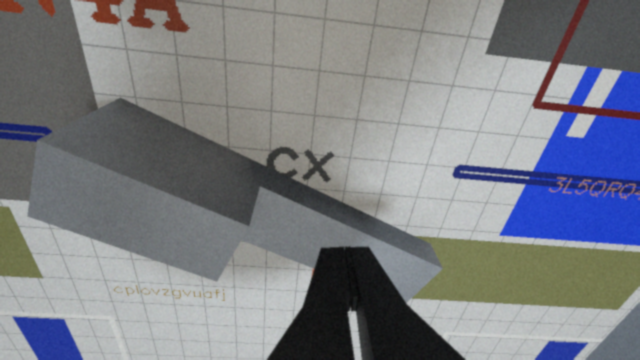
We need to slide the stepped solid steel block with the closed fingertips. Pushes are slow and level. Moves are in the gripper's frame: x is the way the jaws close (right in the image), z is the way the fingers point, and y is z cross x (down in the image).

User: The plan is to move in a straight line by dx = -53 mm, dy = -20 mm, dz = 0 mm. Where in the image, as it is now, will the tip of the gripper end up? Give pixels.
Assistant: (170, 207)

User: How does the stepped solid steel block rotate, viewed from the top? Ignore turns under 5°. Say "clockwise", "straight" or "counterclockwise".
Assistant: counterclockwise
